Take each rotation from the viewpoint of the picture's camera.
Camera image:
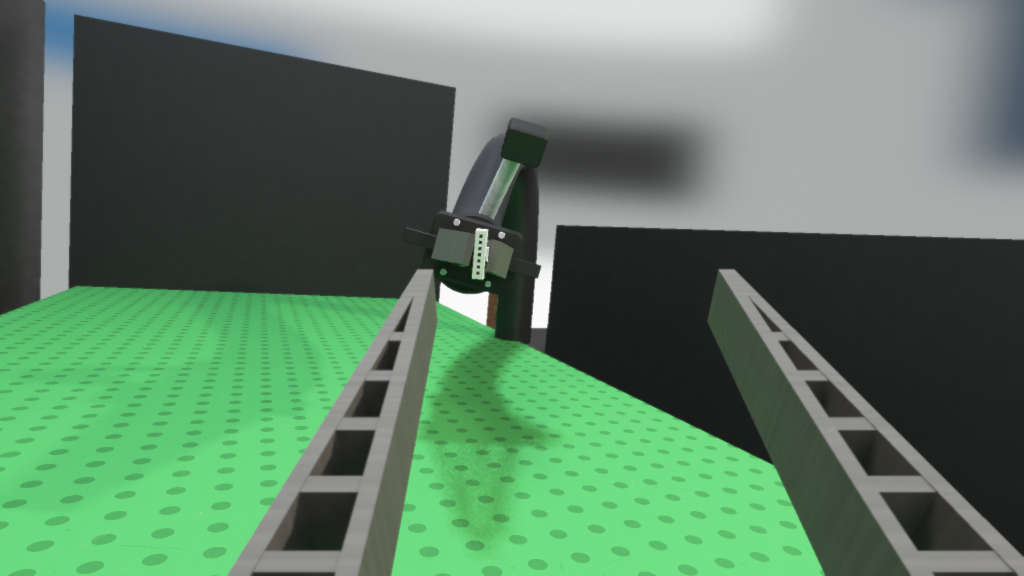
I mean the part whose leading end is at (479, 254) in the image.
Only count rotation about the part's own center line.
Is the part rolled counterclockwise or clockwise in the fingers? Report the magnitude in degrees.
Counterclockwise, 10.8°
